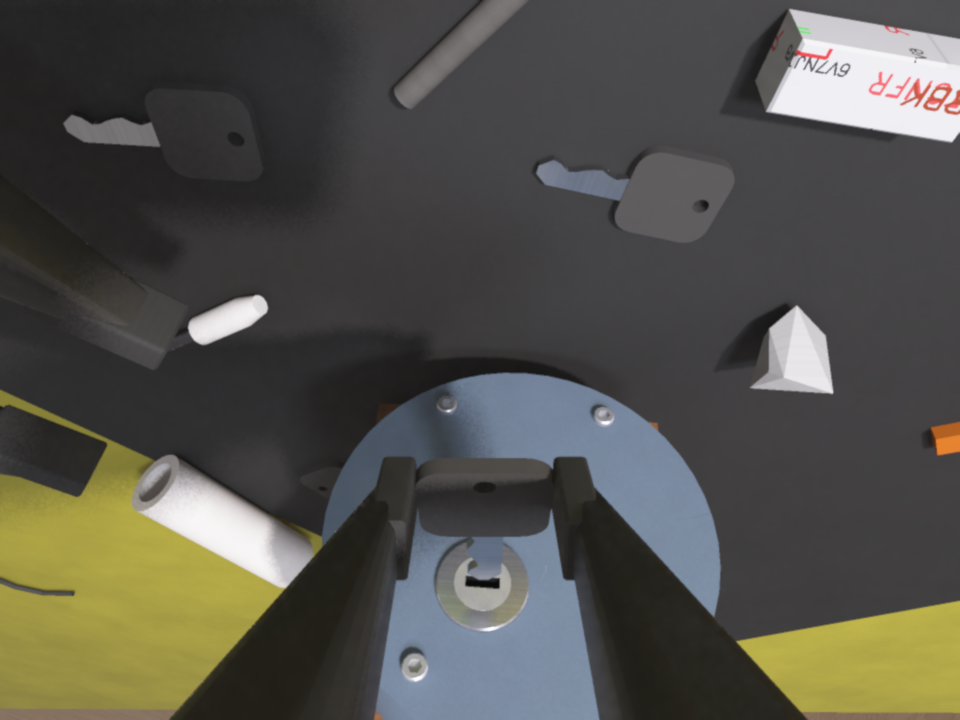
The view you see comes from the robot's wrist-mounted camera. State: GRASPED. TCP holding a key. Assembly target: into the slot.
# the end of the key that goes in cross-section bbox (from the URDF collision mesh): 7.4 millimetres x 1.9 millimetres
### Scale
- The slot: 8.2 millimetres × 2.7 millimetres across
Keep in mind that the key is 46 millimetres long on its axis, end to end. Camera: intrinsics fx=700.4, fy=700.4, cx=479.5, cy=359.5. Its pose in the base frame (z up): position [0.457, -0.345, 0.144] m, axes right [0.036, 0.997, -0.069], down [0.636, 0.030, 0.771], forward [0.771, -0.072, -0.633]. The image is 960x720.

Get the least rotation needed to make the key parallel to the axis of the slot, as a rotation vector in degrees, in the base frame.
[0, 0, -2]
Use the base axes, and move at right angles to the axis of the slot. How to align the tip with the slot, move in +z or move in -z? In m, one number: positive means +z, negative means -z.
-0.0034
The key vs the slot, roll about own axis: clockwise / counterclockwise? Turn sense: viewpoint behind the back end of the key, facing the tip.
Counterclockwise
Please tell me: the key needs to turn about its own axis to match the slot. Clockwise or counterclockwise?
Clockwise
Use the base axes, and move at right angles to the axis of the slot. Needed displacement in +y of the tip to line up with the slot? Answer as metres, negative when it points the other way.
-0.0001
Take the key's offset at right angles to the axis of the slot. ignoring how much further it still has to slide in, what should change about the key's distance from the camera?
make it farther
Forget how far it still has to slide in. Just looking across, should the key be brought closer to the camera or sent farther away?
farther away
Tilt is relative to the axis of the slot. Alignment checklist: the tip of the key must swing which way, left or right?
left
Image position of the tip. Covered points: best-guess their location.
(483, 574)
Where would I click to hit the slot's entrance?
(482, 582)
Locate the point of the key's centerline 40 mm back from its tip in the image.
(484, 483)
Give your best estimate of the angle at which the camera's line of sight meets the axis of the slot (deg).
22°
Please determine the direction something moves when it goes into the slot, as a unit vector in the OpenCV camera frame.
[-0.03, 0.63, 0.77]
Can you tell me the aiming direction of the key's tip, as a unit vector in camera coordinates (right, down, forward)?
[0.00, 0.64, 0.77]
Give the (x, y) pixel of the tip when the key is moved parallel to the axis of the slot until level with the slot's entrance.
(482, 596)
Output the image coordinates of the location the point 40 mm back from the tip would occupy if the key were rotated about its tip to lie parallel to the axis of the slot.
(491, 484)
